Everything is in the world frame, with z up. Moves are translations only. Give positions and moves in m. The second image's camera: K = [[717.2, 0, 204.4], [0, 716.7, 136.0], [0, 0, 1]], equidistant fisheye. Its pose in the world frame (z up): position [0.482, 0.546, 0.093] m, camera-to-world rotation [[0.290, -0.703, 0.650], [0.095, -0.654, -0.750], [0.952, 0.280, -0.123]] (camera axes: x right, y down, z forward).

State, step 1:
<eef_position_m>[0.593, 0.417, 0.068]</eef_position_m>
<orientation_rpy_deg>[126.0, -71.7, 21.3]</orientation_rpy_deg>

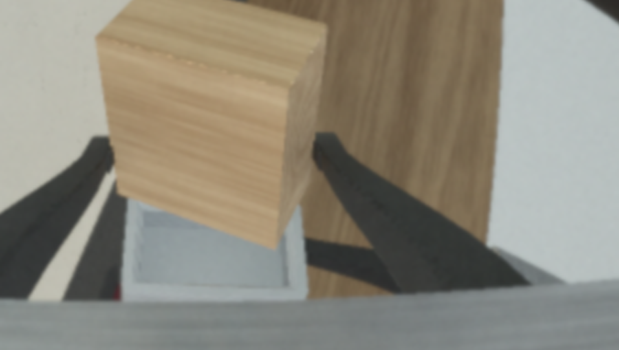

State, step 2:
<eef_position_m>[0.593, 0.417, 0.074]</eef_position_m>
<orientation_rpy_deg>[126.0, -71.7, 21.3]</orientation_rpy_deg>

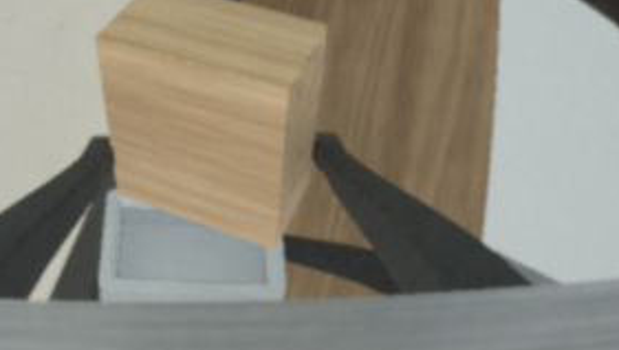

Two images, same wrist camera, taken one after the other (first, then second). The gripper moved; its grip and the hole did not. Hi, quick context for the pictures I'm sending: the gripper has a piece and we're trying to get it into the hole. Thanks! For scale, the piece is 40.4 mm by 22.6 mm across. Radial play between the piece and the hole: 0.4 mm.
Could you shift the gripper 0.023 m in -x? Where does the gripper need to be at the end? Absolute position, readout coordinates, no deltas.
[0.570, 0.417, 0.074]
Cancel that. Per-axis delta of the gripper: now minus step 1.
[0.000, 0.000, 0.006]
